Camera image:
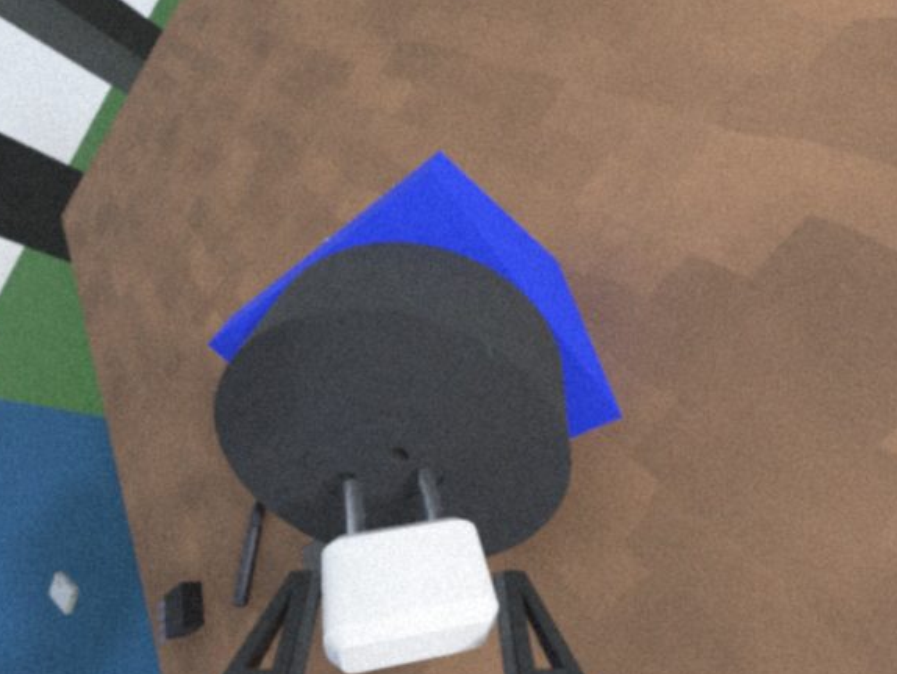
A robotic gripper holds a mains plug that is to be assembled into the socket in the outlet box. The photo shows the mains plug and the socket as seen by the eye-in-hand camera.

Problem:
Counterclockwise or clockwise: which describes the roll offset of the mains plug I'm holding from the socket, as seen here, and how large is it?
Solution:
Clockwise, 39°.
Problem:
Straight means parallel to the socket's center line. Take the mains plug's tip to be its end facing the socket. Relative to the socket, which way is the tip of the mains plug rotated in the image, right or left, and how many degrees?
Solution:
Left, 19 degrees
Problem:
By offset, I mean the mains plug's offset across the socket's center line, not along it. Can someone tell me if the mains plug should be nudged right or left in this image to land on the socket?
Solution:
It should be nudged left.
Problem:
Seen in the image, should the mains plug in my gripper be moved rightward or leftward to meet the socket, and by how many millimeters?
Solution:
Leftward, 5.0 mm
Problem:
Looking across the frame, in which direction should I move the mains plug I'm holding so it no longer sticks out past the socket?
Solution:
To the left.
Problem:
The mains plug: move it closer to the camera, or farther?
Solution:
Farther
